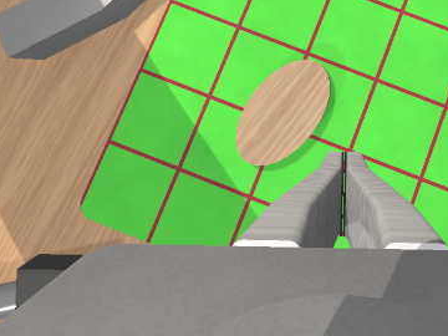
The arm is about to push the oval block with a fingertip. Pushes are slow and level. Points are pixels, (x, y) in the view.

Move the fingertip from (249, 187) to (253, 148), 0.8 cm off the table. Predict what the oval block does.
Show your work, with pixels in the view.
In the view, it goes mostly up.
The center of mass is at (284, 111).
The push's line passes left of the center of mass.
Pushing up, left of the center of mass, turns it clockwise.
Answer: It slides, and turns clockwise by about 10° (seen from above).
